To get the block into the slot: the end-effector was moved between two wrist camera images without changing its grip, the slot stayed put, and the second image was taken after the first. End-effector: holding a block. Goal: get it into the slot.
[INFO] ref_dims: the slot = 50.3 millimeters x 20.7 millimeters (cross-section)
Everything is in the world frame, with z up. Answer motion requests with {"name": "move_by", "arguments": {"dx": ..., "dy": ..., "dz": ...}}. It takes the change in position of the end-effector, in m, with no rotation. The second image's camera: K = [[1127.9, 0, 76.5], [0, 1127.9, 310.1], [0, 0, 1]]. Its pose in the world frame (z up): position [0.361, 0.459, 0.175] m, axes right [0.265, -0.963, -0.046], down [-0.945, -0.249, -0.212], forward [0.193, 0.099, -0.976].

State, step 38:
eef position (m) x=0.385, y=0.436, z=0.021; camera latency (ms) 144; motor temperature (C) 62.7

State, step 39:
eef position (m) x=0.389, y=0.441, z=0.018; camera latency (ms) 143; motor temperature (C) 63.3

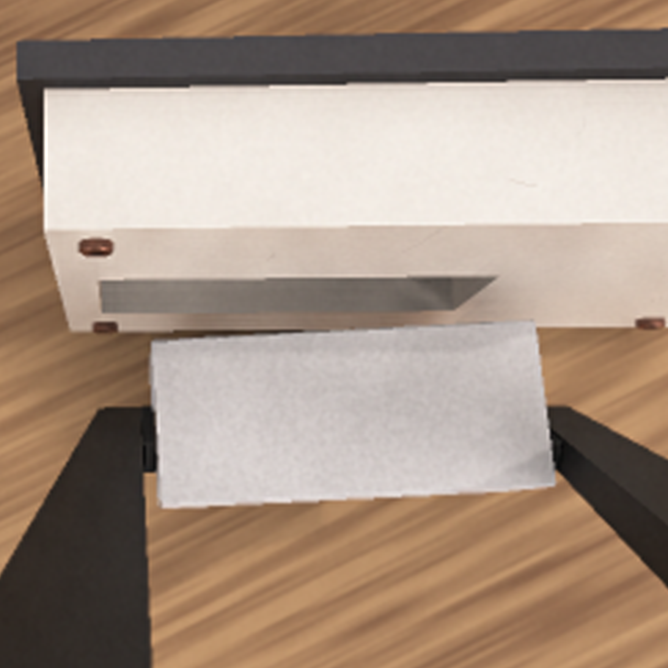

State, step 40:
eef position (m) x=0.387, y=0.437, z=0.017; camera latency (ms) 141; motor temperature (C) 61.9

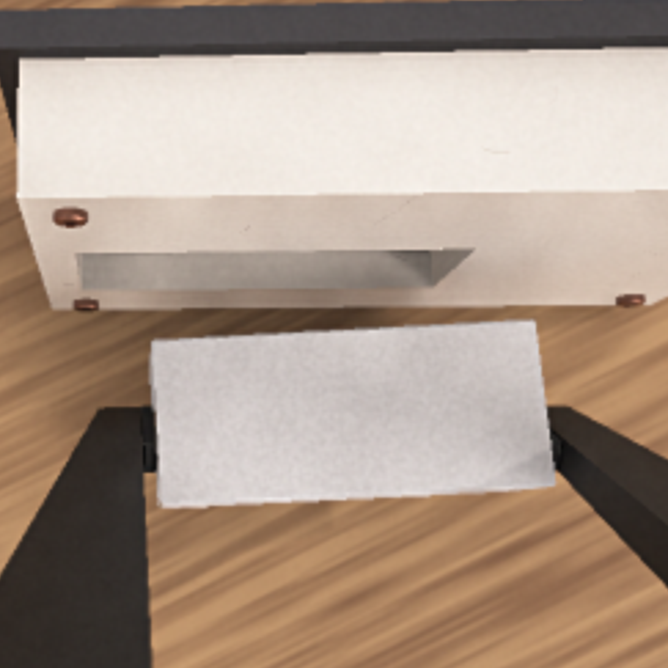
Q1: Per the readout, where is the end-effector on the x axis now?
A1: 0.387

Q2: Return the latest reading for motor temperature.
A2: 61.9 C
